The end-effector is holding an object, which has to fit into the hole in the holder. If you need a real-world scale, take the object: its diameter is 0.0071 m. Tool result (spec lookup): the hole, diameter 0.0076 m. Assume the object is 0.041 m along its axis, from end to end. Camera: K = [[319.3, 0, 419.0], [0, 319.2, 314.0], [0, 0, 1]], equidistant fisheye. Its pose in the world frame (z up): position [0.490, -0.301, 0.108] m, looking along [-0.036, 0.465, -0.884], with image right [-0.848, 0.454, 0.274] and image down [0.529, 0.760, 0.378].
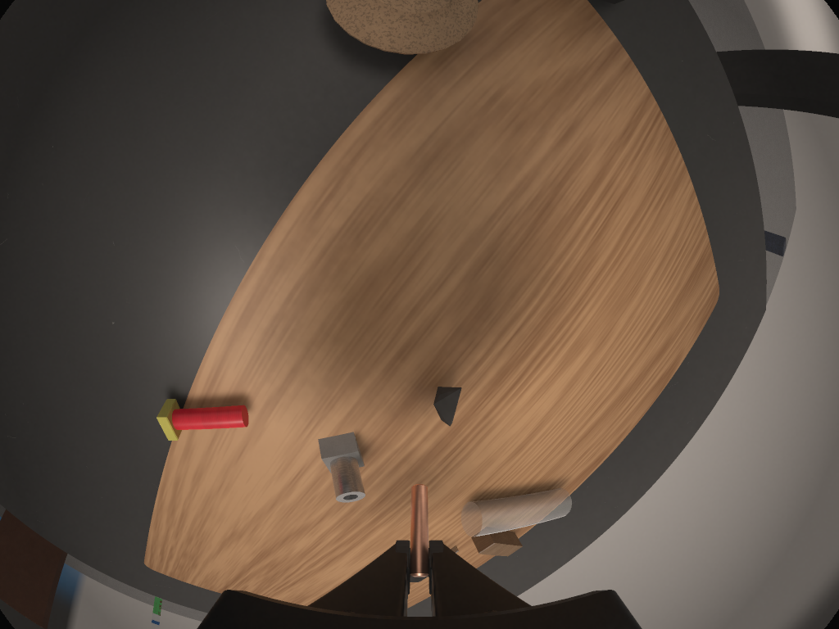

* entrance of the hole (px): (350, 497)
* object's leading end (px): (419, 486)
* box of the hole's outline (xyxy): [343, 494, 358, 499]
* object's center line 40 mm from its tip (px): (419, 574)
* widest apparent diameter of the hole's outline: 15 px
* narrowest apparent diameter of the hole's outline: 5 px
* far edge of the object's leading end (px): (419, 488)
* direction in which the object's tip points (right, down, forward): [0.00, -0.60, 0.80]
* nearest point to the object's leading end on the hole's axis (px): (355, 516)
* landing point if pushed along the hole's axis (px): (412, 465)

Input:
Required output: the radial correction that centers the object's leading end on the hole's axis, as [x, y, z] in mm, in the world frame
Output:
[38.9, 7.2, -5.8]

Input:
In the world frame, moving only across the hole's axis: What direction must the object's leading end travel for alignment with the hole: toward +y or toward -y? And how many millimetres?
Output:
+y, 7.2 mm

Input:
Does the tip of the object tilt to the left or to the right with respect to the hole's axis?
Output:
right

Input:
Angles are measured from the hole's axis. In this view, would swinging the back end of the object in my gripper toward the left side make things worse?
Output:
Yes

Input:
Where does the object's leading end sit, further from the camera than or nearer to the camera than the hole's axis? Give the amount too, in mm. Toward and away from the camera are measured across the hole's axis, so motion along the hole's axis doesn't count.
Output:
nearer, 23.4 mm

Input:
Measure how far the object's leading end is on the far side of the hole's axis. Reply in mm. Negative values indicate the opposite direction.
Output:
-23.4

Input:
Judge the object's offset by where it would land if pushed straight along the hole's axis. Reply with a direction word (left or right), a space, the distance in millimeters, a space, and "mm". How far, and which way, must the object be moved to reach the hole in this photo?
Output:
left 32.4 mm

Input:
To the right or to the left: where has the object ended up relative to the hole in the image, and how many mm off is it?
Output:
To the right, 32.4 mm

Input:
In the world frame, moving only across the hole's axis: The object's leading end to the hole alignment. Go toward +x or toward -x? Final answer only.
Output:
+x
